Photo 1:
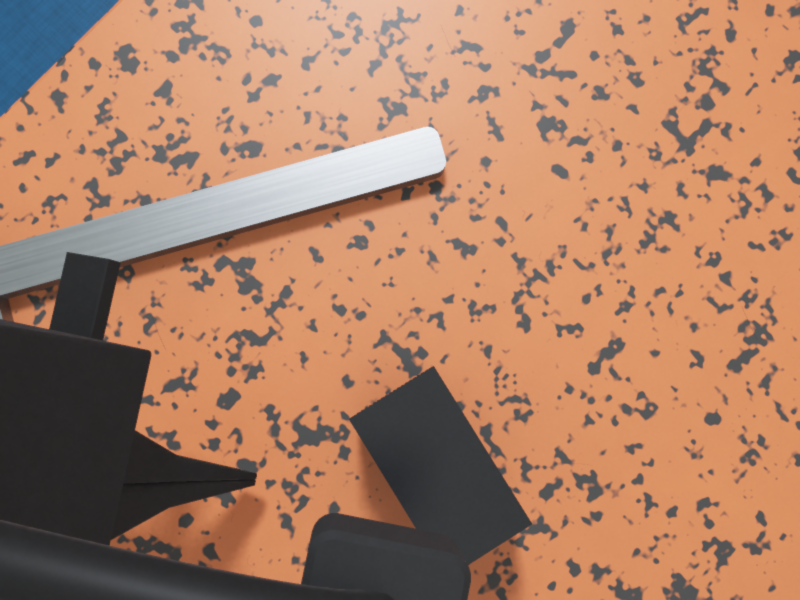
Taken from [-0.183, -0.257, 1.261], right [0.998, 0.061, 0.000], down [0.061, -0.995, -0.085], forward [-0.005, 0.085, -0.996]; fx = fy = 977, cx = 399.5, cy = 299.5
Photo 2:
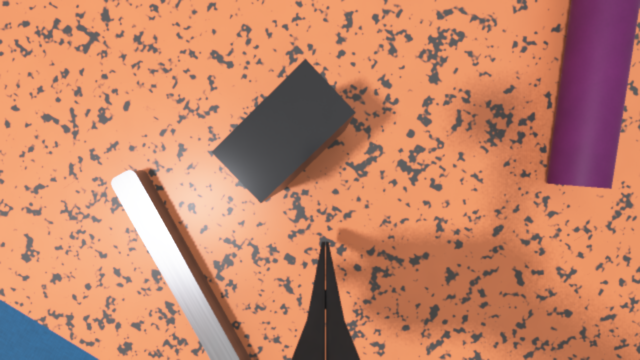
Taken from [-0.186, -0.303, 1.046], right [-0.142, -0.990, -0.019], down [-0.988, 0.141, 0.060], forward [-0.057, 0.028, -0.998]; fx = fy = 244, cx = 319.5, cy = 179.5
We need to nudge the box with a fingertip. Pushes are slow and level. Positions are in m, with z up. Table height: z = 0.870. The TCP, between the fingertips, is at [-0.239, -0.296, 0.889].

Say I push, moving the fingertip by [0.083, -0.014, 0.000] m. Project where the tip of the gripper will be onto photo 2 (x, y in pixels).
[328, 116]

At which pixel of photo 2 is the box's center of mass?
[291, 139]

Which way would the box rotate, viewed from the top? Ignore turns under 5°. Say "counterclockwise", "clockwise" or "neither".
counterclockwise

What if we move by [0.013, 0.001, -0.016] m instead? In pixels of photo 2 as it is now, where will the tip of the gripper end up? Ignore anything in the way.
[321, 221]

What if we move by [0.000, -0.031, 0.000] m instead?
[372, 240]

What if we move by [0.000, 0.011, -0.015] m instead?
[309, 241]

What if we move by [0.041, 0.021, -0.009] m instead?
[285, 187]
